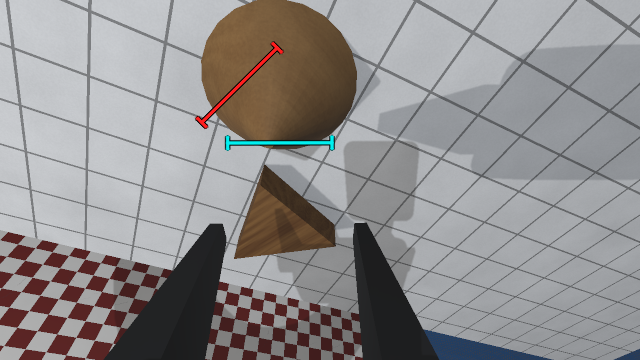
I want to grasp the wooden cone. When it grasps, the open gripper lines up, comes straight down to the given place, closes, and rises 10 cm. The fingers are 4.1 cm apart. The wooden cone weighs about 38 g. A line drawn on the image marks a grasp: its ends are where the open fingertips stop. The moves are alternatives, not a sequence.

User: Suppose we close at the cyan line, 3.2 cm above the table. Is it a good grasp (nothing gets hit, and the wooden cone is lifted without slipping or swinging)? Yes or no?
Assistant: No

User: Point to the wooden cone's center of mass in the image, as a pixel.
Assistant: (277, 97)

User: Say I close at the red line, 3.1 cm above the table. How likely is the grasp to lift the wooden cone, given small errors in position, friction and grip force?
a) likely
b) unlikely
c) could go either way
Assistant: b
